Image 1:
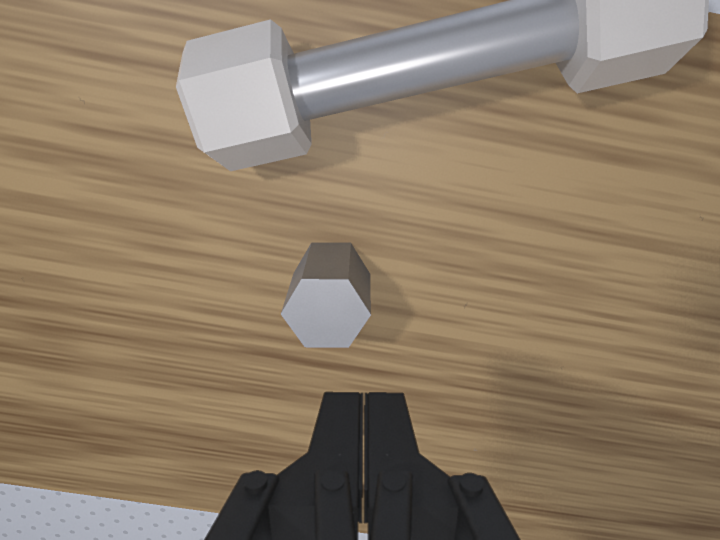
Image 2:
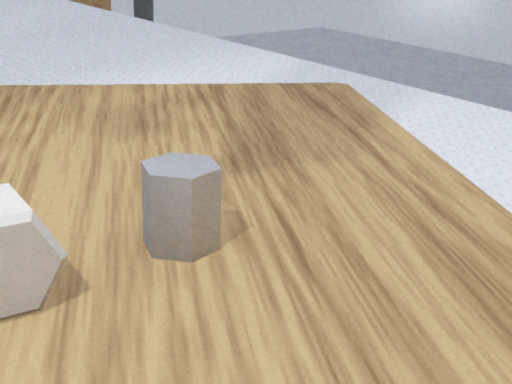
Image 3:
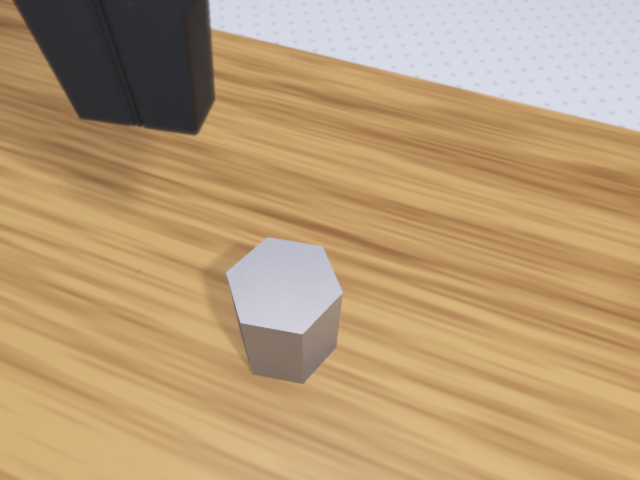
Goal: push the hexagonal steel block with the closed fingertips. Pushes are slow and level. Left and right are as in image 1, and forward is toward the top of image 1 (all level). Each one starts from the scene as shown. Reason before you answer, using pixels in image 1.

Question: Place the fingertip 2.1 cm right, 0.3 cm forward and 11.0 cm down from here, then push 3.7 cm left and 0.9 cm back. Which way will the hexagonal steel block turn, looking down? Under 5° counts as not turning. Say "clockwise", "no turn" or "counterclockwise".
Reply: Center of mass: [329, 292]
Path: [411, 240] to [331, 258]
Looking along the push, its line passes 1.2 cm right of the center of mass.
Pushing on the right turns it counterclockwise.
Answer: counterclockwise

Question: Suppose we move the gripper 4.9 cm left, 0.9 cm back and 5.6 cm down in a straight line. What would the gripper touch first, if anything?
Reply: Path of the gripper's tip: [363, 407] to [232, 324]
Height above the table: 12.0 cm to 6.4 cm
Nothing is in the way.
Answer: Nothing

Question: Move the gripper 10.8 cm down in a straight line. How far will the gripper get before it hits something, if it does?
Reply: Path of the gripper's tip: [363, 407] to [364, 248]
Height above the table: 12.0 cm to 1.2 cm
After 7.9 cm, a finger hits the hexagonal steel block at [351, 285].
Answer: About 7.9 cm

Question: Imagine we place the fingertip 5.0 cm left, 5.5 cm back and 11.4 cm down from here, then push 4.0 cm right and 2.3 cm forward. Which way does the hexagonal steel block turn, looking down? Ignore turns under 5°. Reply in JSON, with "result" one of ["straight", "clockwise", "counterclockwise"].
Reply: Center of mass: [329, 292]
Path: [266, 341] to [343, 303]
Looking along the push, its line passes 1.5 cm right of the center of mass.
Pushing on the right turns it counterclockwise.
Answer: {"result": "counterclockwise"}
